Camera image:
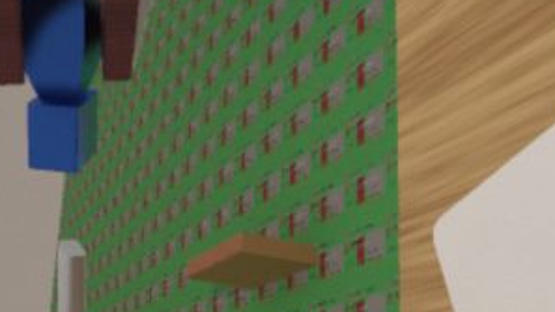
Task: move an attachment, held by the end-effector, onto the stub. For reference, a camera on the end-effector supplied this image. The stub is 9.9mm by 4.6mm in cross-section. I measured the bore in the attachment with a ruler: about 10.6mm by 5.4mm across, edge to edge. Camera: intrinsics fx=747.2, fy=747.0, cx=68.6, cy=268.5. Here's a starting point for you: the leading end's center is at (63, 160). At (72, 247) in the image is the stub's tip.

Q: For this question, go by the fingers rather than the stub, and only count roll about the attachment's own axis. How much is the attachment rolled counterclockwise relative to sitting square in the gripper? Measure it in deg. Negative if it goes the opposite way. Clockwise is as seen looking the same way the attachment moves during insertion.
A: -17
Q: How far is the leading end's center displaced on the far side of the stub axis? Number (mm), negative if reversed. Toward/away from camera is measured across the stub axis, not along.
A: -5
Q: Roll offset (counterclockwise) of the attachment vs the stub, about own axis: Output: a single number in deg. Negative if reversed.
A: -31
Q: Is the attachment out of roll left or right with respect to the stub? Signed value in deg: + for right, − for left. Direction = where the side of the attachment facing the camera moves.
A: -31
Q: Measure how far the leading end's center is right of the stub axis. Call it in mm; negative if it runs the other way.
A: -2
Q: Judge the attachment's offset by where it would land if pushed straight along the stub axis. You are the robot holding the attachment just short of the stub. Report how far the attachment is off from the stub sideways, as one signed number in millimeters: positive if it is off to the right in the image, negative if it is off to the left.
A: -2 mm
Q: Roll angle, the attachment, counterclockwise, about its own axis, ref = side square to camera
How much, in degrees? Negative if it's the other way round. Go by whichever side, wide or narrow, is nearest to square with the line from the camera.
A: -16
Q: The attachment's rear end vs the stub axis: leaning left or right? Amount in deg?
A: 0 degrees
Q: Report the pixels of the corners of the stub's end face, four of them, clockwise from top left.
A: (57, 240), (76, 239), (87, 255), (67, 256)
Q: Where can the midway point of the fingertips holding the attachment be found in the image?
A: (63, 54)
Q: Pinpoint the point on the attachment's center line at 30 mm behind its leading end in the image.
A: (64, 14)
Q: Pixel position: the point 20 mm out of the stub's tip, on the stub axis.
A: (73, 165)
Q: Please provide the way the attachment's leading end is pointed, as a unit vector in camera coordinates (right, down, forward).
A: [-0.01, 0.90, 0.44]
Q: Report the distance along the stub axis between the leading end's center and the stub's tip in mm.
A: 23 mm
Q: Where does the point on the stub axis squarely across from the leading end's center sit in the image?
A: (73, 154)
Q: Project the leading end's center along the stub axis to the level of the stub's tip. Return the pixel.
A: (62, 255)
